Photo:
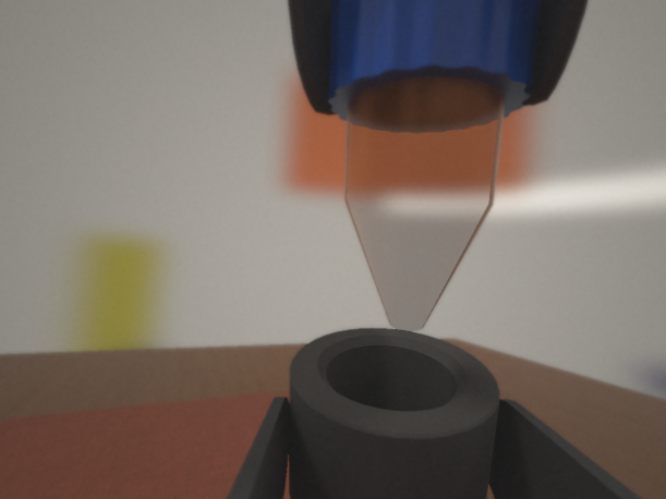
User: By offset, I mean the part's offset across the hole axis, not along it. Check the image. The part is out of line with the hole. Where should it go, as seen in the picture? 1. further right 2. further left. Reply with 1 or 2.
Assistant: 2
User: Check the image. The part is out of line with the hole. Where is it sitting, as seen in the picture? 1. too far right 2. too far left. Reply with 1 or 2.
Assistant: 1
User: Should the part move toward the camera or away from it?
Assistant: away
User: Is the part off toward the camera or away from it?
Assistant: toward
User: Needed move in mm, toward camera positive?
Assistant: -6.2 mm
